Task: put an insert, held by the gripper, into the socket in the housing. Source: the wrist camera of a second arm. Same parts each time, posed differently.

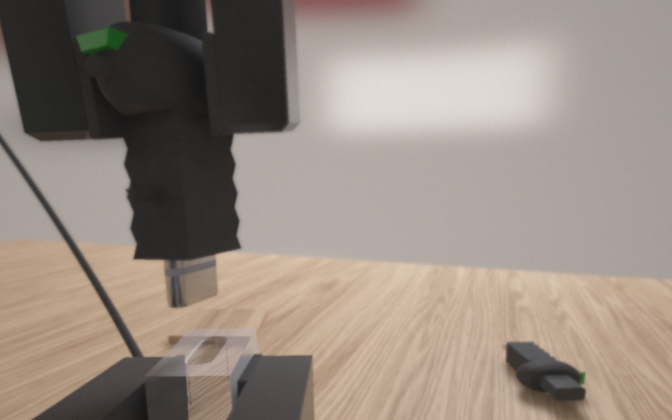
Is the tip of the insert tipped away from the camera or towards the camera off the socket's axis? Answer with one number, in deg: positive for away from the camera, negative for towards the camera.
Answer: -3

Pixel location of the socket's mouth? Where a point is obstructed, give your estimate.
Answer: (207, 349)

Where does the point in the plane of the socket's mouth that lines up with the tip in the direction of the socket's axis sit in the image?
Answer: (198, 347)

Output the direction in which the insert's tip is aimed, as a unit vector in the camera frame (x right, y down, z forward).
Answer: [0.05, 0.99, 0.12]

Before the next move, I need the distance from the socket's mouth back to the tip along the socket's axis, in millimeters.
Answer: 10.4

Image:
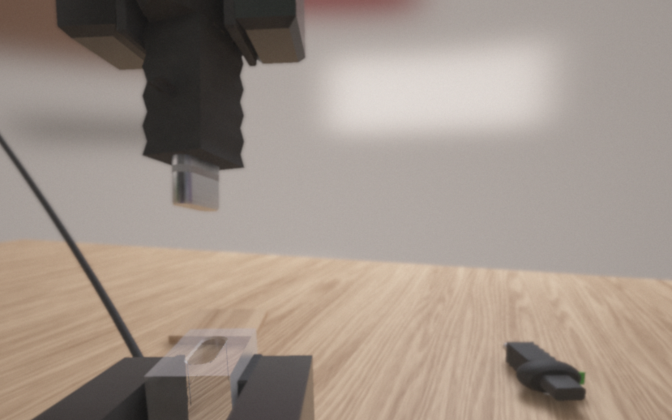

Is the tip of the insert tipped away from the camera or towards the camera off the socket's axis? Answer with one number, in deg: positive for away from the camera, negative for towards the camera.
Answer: -11

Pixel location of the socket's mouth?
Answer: (207, 349)

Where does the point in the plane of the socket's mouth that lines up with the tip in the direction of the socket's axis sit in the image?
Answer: (206, 339)

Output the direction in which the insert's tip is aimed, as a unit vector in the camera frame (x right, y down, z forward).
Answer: [0.02, 1.00, -0.05]

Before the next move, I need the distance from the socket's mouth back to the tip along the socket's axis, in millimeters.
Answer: 29.5

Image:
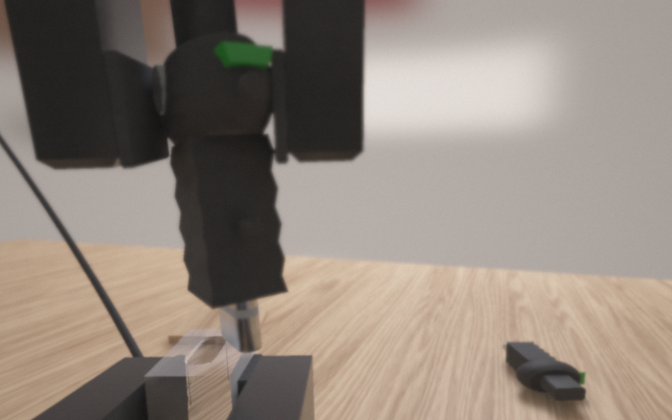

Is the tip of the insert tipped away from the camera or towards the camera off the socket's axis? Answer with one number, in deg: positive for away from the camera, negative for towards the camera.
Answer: -1

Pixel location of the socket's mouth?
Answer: (207, 349)

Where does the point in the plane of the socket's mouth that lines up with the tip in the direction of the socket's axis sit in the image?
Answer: (242, 364)

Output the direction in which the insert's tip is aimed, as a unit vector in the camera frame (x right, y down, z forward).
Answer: [0.09, 0.98, 0.16]

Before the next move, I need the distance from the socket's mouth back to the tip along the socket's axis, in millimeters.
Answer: 4.7

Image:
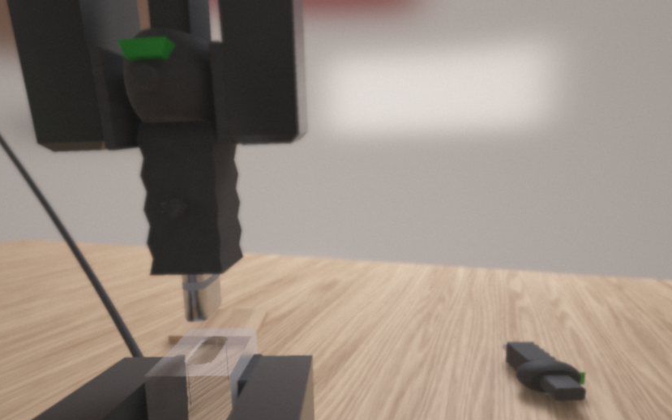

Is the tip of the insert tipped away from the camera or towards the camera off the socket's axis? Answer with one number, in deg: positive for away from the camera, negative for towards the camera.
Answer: 0

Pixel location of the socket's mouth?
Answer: (207, 349)

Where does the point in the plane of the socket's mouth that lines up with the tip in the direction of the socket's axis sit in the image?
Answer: (207, 349)

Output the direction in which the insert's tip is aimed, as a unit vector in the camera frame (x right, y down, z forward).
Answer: [0.03, 0.99, 0.16]

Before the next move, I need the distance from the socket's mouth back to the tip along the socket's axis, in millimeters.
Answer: 8.2

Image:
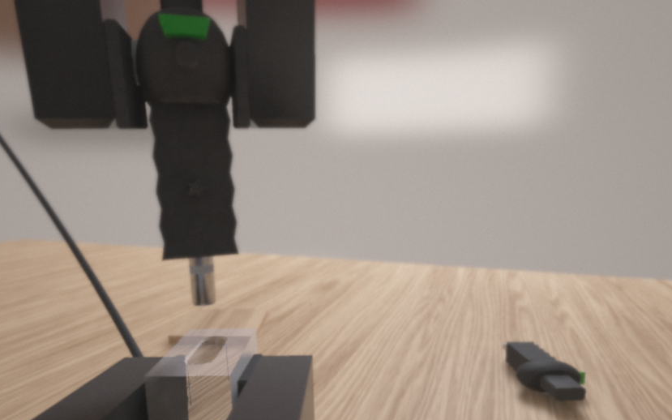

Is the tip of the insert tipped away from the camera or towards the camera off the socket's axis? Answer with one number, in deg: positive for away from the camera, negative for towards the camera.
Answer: 0

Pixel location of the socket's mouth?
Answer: (207, 349)

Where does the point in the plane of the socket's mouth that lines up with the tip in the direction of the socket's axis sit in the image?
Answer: (207, 349)

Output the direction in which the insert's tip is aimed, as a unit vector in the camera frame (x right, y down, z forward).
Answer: [0.03, 0.99, 0.16]

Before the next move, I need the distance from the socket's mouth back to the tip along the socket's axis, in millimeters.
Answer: 11.3

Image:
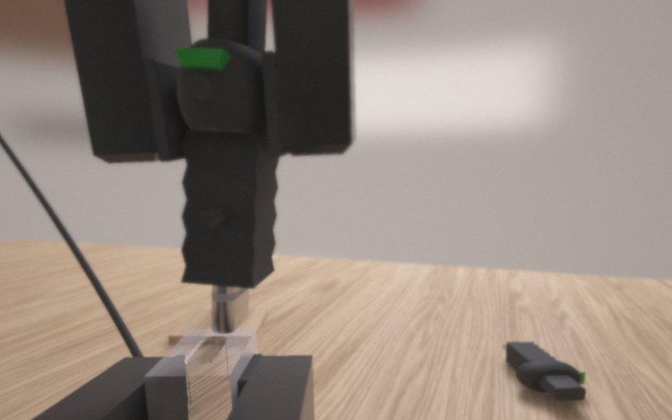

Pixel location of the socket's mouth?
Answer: (207, 349)

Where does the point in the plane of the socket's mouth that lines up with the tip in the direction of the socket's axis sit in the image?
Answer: (232, 351)

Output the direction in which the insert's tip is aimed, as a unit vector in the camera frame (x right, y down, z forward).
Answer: [-0.06, 0.99, 0.14]

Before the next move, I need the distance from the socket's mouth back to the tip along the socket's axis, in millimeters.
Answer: 6.0

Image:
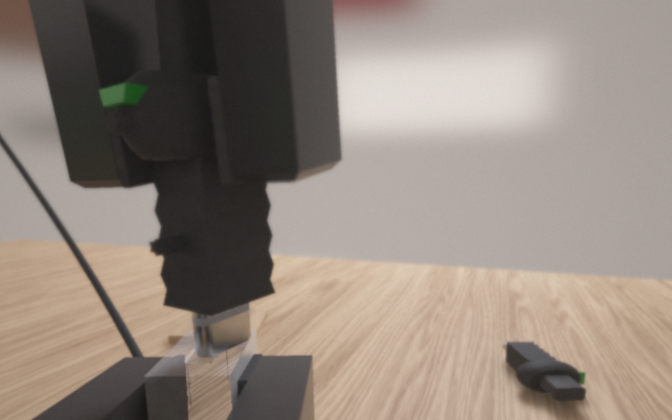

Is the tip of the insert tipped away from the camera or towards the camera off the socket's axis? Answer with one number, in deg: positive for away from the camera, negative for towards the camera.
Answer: 0

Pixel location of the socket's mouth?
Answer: (207, 349)

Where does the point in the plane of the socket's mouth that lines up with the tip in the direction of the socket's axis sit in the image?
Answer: (225, 353)

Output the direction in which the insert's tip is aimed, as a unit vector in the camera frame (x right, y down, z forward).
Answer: [0.03, 0.99, 0.16]

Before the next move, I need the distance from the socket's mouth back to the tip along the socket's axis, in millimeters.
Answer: 1.7

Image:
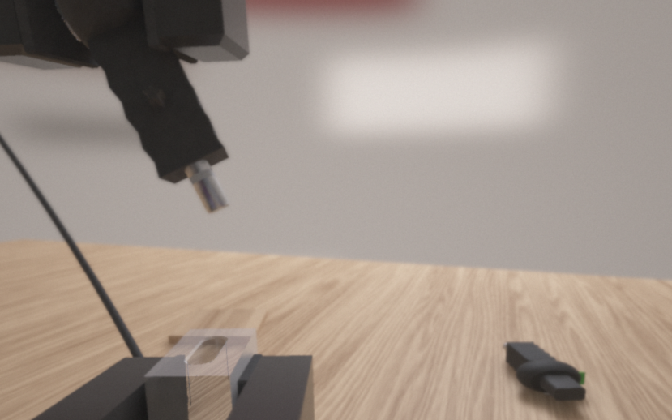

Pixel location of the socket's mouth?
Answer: (207, 349)

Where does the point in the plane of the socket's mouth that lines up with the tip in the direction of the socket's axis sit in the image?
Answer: (228, 338)

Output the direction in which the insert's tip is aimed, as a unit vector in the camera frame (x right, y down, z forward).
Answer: [0.44, 0.88, 0.14]

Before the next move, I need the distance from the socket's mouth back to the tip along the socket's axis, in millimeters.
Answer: 29.1
